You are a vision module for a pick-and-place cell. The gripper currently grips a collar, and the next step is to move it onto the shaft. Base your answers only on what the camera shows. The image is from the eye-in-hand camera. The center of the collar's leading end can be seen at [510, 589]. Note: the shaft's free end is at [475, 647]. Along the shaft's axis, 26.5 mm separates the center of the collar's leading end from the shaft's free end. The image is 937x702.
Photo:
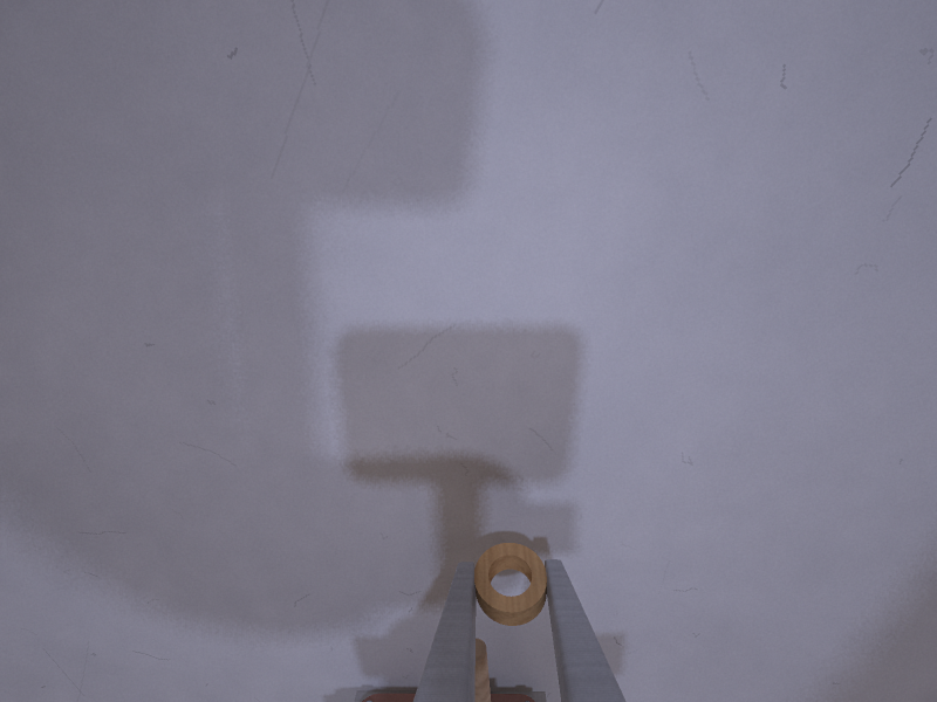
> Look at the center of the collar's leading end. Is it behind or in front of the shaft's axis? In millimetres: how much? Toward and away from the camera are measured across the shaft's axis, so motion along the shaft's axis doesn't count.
1 mm in front
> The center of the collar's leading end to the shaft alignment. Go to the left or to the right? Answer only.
left
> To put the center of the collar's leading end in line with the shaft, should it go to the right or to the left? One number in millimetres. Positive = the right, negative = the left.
-12
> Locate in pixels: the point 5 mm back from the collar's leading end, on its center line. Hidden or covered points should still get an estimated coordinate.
[510, 578]
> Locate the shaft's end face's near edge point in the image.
[475, 656]
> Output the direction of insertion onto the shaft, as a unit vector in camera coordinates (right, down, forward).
[0.07, 0.92, 0.38]
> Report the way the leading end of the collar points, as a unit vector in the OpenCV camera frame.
[0.08, 0.88, 0.47]
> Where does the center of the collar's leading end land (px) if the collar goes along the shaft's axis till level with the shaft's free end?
[513, 647]
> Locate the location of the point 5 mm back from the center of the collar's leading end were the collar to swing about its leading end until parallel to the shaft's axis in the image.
[510, 576]
